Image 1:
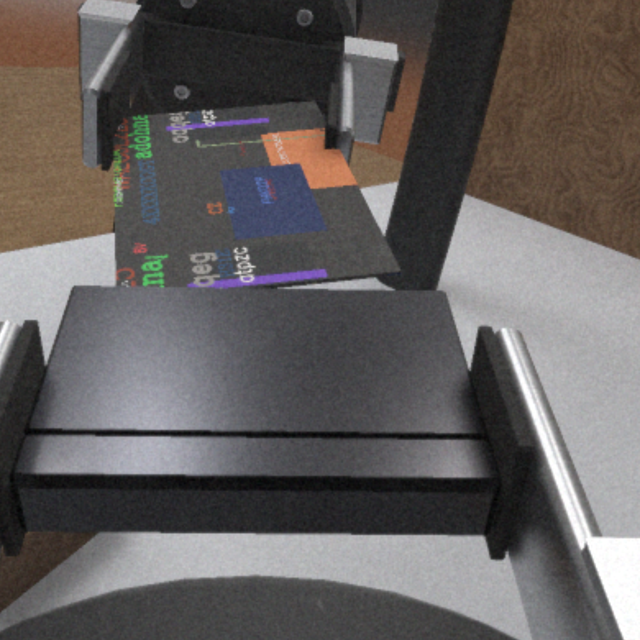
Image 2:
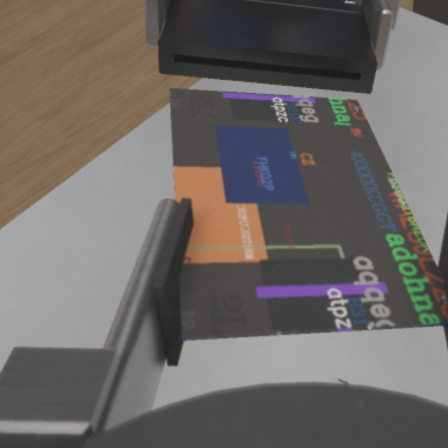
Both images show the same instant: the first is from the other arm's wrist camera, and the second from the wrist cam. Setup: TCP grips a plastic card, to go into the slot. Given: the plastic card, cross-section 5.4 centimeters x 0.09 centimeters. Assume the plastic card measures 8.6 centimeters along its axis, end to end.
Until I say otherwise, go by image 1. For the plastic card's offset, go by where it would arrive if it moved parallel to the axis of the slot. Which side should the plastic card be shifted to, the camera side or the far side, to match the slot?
The camera side, 2.5 mm.

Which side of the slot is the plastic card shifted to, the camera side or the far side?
The far side, 2.5 mm.

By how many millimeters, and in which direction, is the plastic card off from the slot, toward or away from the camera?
2.5 mm away from the camera

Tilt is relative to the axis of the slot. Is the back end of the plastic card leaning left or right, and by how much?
Left, 9°

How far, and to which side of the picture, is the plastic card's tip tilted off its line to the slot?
9° to the right
